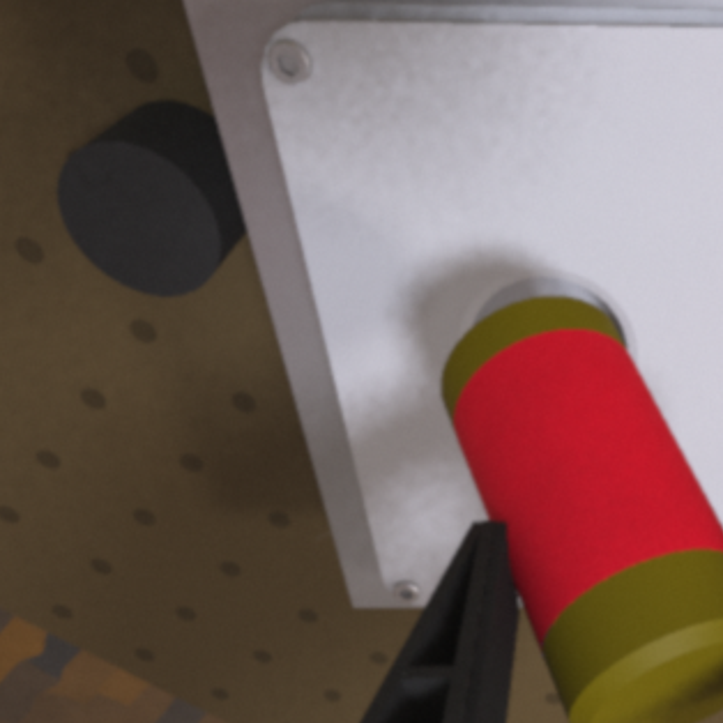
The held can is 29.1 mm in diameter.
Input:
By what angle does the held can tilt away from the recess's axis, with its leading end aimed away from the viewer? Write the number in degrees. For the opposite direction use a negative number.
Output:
-13

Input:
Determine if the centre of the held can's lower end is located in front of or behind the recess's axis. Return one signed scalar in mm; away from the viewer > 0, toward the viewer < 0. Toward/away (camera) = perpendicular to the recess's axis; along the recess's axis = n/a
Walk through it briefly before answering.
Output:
Leading end at (528, 364), recess at (548, 356)
Gap along the axis ≈ 38.0 mm
Pushed straight in, it lands at (544, 264)
Its miss has a component of 89.0 px toward the viewer
Scale that way ≈ 4.89 px/mm
Offset = 89.0 / 4.89 = 18.2 mm
Answer: -18.2

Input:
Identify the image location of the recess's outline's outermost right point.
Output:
(626, 370)

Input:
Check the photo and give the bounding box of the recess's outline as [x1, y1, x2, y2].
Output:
[469, 279, 627, 424]

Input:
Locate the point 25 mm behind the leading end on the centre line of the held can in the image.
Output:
(584, 484)

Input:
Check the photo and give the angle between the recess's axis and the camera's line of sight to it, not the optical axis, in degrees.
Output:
28°

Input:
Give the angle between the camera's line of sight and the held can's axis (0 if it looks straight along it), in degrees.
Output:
47°

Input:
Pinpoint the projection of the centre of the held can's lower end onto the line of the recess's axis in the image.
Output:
(535, 463)
